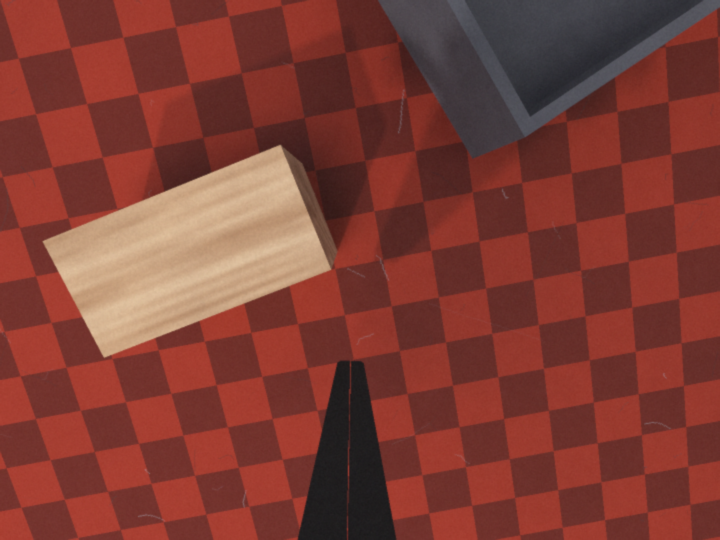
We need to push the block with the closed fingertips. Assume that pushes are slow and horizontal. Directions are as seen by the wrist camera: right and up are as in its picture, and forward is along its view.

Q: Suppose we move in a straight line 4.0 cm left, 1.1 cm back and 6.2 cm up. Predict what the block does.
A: It slides, and turns counterclockwise by about 45° (seen from above).

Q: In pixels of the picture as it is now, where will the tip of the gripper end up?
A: (228, 182)

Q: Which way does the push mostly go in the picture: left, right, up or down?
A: up

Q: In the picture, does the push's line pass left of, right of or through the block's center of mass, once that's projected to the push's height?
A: Right of it
